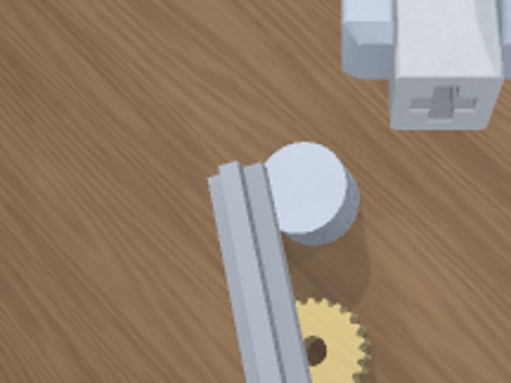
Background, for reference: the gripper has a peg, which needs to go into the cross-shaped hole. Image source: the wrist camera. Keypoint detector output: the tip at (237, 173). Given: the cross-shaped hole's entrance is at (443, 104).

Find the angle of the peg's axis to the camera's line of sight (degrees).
67

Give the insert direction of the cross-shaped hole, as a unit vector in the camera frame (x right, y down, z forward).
[0.00, -0.95, 0.31]

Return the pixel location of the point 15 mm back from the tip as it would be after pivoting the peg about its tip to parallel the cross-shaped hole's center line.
(232, 282)

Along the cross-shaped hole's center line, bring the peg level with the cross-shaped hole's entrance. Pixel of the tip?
(238, 138)

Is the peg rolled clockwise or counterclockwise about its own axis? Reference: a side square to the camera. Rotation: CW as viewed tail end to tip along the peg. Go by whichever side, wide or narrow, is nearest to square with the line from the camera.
counterclockwise

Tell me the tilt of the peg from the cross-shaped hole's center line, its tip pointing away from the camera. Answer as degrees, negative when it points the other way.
-3

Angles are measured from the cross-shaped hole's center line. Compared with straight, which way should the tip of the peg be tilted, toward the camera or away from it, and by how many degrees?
Away from the camera, 3°

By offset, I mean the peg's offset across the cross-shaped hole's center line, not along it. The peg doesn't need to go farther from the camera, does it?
No, it doesn't.

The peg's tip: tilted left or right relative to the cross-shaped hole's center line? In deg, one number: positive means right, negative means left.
-12

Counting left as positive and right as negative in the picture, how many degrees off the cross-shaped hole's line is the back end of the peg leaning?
-12°

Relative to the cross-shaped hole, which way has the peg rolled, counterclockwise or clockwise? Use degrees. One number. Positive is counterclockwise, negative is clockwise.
+12

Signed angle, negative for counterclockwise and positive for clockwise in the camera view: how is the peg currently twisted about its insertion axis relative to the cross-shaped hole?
-12°

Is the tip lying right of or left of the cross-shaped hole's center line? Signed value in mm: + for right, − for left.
-26.0

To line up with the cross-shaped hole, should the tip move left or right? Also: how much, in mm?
26.0 mm right
